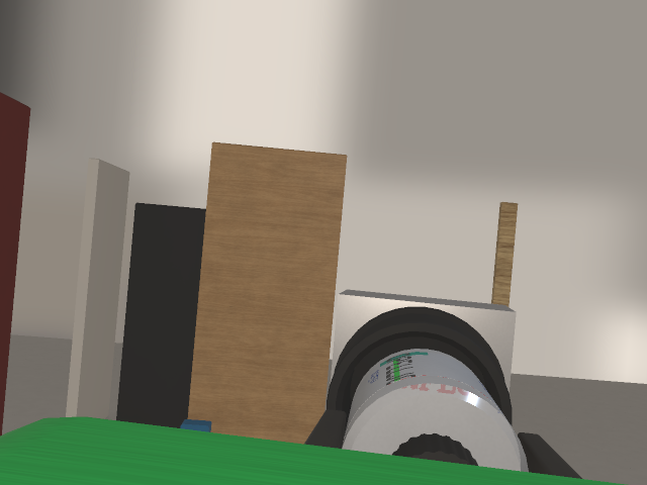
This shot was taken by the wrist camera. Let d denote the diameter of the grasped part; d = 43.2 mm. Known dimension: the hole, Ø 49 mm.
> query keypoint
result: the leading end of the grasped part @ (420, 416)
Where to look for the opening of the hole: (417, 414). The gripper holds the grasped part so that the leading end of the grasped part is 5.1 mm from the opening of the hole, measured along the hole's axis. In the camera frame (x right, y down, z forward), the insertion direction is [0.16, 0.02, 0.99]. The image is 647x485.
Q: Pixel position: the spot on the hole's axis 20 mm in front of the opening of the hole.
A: (416, 432)
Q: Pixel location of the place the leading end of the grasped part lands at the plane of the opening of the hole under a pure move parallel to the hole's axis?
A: (420, 412)
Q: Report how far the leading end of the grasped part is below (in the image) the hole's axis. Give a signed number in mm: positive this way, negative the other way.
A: -0.6
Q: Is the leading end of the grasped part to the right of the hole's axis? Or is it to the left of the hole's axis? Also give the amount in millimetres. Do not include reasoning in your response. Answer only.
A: 1.0 mm right
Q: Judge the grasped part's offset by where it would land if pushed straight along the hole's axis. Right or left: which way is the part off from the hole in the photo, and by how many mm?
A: Right, 1.0 mm
